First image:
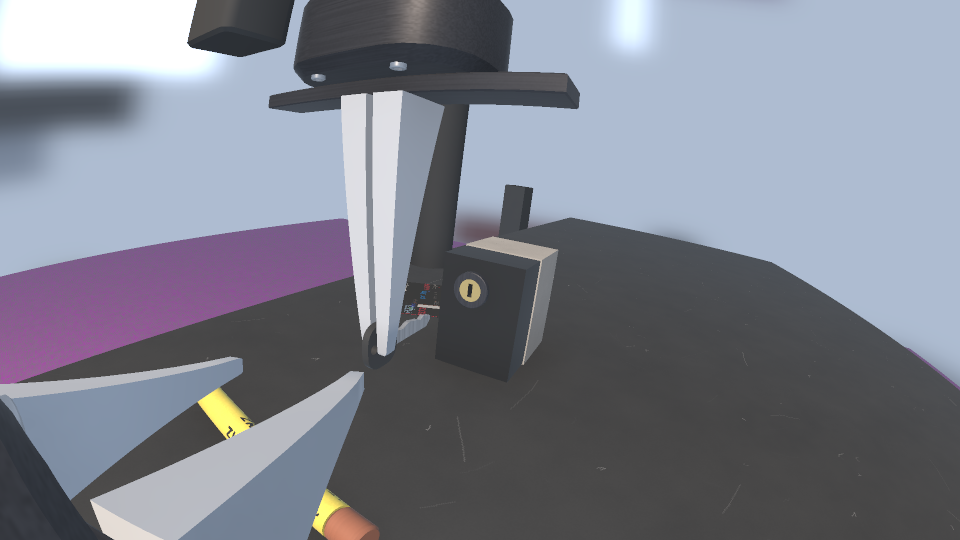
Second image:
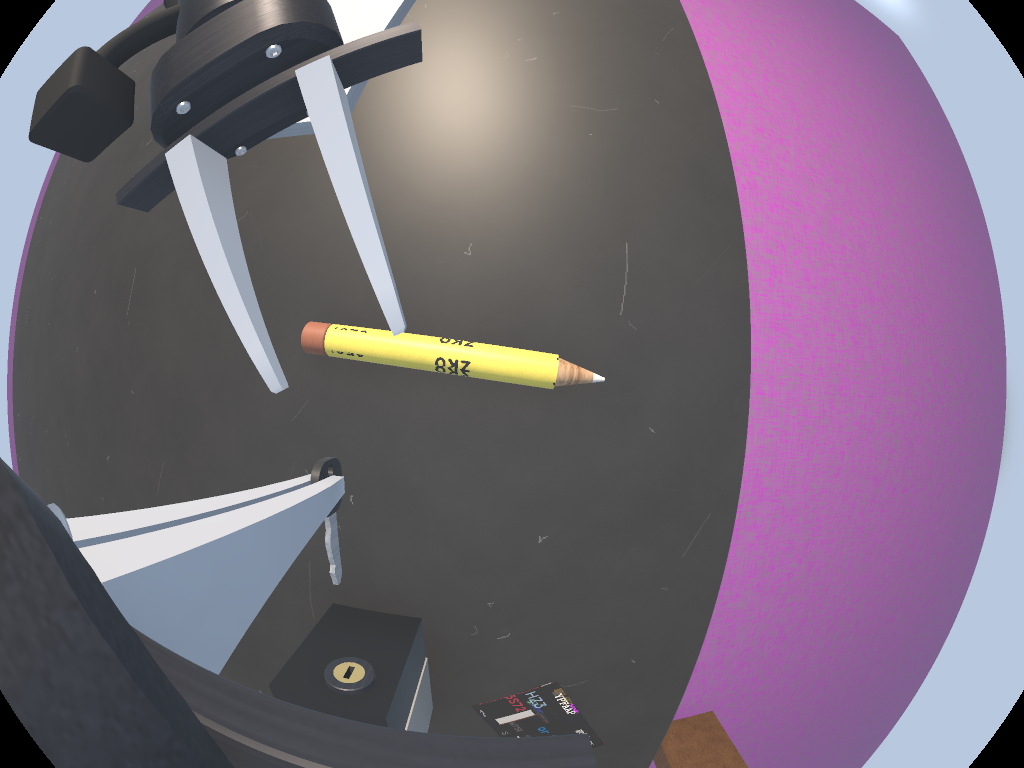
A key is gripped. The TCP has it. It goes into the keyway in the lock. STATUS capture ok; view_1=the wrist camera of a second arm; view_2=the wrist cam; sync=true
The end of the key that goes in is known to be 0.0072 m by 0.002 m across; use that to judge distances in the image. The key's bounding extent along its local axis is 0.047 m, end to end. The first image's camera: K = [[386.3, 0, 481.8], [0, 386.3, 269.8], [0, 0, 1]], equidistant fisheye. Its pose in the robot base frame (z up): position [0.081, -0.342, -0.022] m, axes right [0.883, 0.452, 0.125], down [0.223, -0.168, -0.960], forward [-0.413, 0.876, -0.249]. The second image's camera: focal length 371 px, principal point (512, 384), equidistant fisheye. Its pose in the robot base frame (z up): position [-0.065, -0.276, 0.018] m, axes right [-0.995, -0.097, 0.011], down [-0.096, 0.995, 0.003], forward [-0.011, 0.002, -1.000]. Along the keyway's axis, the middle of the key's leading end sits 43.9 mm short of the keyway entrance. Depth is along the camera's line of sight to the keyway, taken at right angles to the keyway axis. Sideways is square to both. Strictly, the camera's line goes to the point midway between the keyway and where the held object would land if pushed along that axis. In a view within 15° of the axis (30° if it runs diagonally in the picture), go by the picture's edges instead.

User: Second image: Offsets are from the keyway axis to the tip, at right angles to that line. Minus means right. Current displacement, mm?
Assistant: -2.1 mm
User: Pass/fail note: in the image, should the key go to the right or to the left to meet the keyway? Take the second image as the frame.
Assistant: To the left
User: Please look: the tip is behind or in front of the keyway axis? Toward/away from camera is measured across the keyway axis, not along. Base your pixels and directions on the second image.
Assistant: behind
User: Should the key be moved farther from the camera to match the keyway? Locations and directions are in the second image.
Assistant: No
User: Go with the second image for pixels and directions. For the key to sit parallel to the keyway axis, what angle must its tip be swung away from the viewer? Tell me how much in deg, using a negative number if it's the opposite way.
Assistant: 1
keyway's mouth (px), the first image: (469, 290)
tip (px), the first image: (428, 316)
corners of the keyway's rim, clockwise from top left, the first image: (468, 283), (472, 284), (471, 297), (467, 296)
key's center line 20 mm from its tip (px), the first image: (404, 330)
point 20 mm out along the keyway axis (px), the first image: (453, 299)
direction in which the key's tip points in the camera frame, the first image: [0.40, -0.19, 0.90]
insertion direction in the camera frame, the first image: [0.40, -0.18, 0.90]
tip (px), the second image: (336, 583)
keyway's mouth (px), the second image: (349, 672)
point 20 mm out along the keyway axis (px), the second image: (340, 637)
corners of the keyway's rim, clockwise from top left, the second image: (349, 665), (355, 667), (348, 679), (342, 677)
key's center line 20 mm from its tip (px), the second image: (331, 533)
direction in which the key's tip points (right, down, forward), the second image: [-0.03, 1.00, -0.01]
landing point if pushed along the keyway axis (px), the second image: (353, 668)
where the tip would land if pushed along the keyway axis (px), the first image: (467, 294)
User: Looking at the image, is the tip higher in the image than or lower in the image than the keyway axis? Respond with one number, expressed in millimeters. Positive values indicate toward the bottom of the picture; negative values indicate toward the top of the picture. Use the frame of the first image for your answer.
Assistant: 1.5
